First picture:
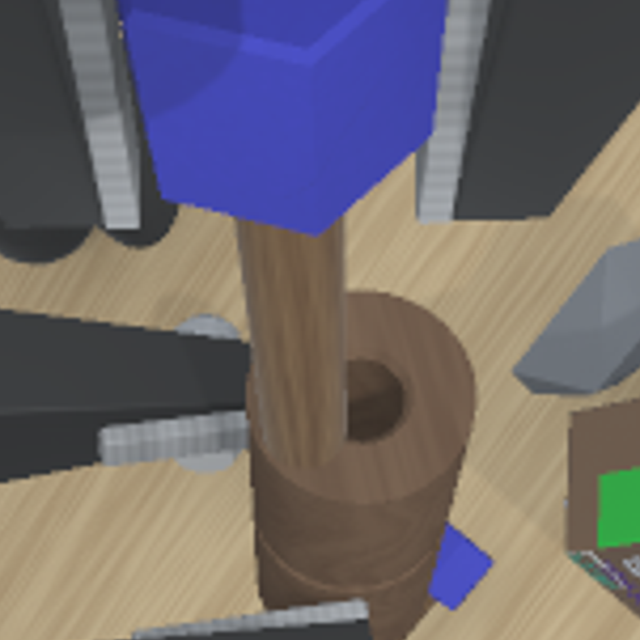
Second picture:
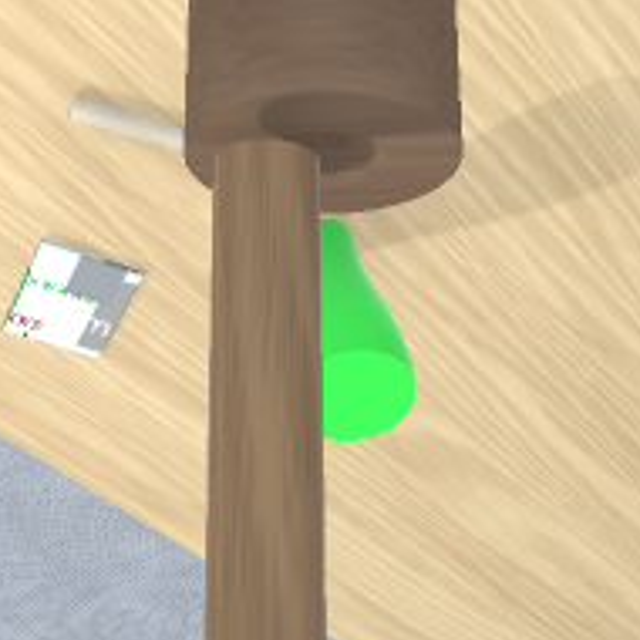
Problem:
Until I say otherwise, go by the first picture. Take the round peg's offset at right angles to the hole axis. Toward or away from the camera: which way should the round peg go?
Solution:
Away from the camera
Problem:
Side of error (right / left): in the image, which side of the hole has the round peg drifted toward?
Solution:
Left
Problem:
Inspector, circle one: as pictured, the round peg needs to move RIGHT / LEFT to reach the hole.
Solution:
Right
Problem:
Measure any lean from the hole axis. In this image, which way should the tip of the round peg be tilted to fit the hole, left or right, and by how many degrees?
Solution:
Left, 2 degrees
